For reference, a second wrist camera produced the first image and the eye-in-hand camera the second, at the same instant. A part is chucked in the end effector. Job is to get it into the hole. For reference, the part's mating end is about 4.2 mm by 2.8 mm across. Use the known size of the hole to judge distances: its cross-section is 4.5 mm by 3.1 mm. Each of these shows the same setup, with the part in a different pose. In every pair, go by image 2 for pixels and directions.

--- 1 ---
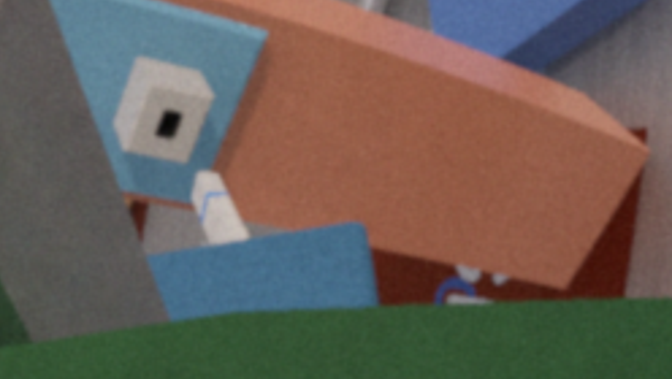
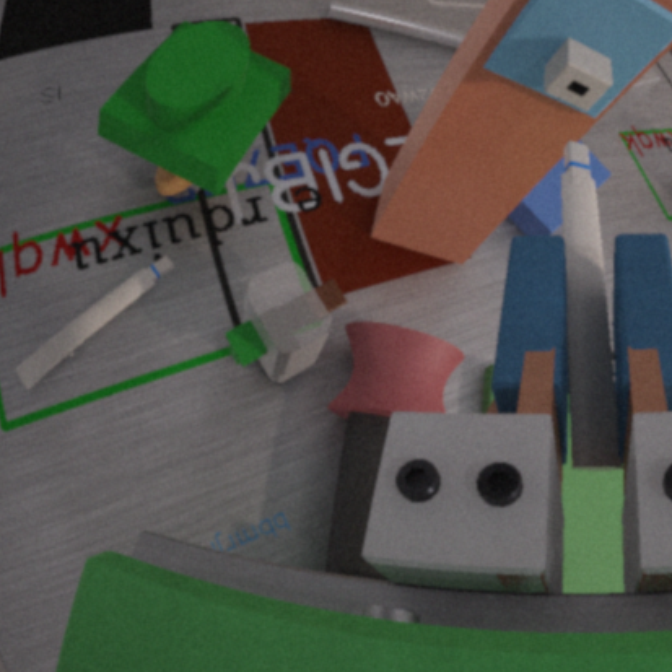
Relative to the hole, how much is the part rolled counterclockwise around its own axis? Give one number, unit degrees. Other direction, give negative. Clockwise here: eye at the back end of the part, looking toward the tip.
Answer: 9
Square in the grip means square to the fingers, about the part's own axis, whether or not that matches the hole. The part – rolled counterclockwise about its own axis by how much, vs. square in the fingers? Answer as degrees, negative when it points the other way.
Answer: -26
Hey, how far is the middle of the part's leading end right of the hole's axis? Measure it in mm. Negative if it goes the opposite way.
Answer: -1
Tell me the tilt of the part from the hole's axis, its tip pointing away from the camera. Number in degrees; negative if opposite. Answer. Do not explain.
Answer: 1
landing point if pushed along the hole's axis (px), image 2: (575, 91)

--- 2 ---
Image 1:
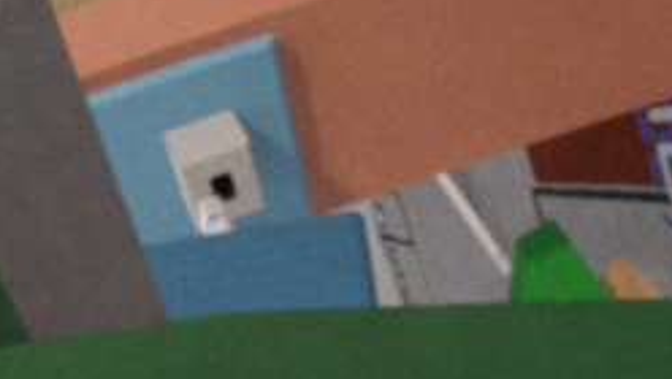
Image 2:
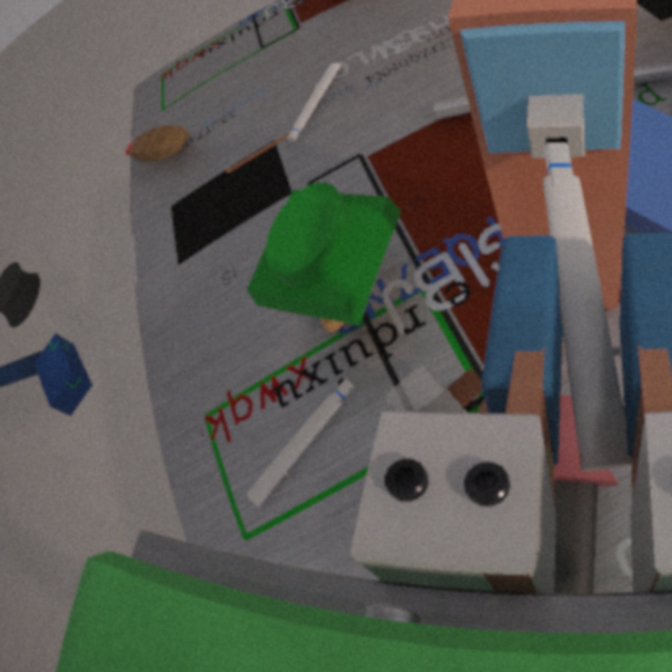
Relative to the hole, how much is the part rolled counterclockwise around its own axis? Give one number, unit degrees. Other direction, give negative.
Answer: -12
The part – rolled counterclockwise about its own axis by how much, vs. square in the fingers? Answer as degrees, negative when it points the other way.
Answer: -12
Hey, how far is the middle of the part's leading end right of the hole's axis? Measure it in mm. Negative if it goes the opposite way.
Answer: 0
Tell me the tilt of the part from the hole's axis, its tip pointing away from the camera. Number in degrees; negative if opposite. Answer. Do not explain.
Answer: 1
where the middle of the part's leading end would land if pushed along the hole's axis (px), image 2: (556, 132)

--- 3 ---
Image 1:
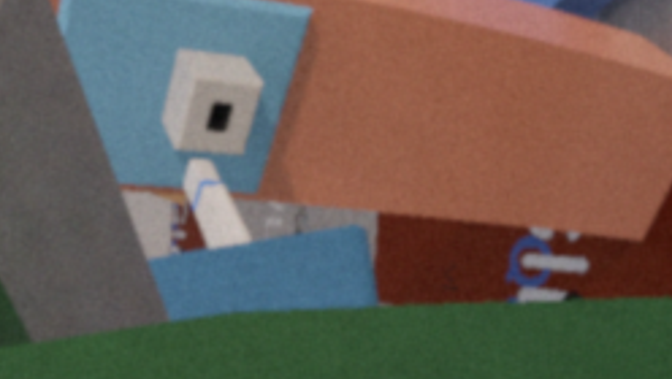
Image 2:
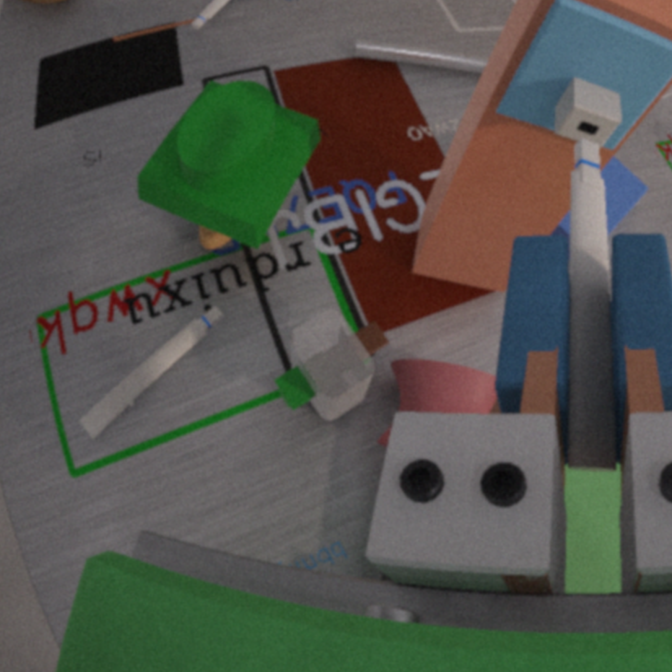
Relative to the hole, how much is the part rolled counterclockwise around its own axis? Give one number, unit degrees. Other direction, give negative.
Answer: -1
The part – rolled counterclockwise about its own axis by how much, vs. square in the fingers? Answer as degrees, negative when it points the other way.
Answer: -29
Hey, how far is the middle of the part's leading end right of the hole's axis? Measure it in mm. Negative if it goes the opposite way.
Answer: 0
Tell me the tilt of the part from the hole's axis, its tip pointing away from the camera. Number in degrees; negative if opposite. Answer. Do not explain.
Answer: 0
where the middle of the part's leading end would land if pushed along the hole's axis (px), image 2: (585, 108)

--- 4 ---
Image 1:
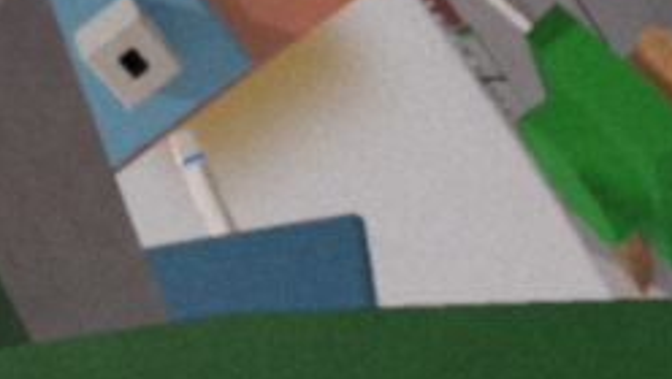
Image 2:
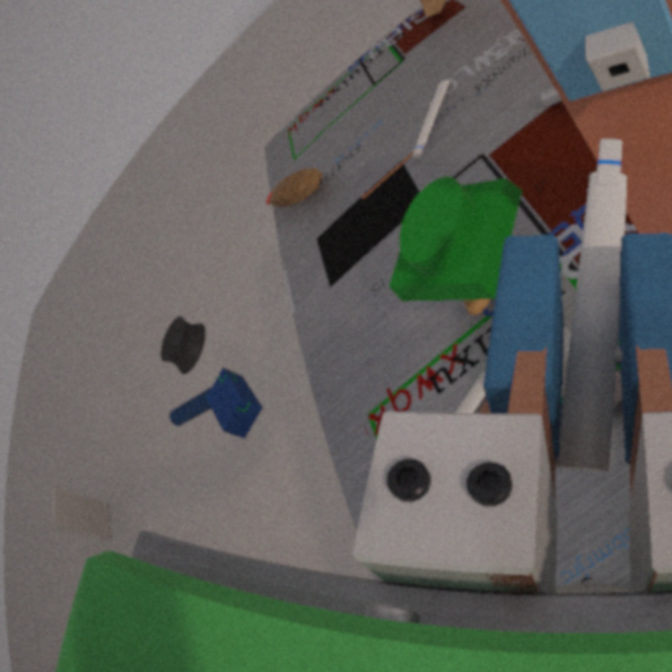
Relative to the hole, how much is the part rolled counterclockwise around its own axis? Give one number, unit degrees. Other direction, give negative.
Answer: -21
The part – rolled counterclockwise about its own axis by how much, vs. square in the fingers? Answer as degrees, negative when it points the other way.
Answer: 0
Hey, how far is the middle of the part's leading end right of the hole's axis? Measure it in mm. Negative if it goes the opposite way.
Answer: -3
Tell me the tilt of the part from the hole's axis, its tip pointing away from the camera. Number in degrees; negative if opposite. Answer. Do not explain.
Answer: 0
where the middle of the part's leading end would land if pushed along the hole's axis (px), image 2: (606, 75)

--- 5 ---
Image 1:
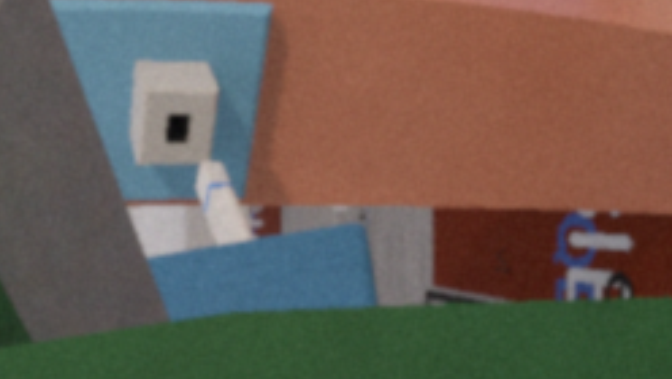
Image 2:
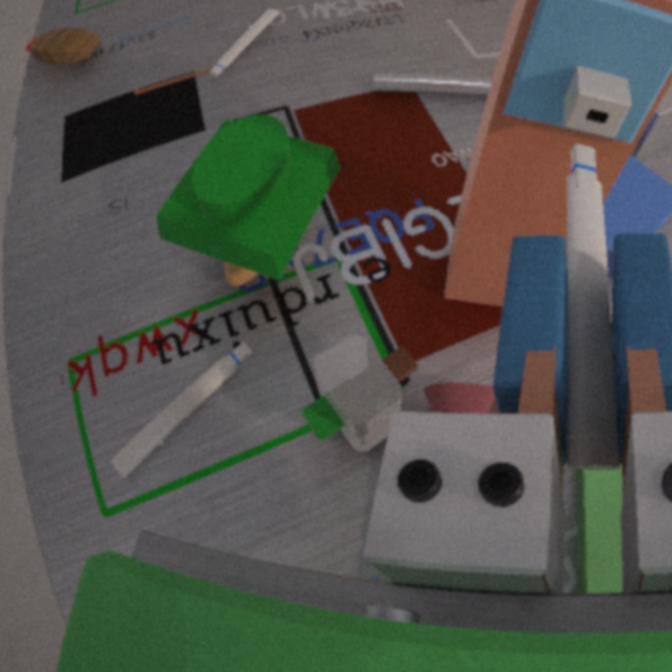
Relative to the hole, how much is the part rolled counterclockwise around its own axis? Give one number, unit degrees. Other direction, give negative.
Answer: -3
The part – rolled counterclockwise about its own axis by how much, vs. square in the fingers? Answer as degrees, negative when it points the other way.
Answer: -23
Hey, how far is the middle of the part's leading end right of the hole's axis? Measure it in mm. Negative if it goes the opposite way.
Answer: -3
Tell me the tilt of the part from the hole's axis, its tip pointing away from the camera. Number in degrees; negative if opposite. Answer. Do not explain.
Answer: -1
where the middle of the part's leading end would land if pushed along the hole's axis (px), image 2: (581, 124)
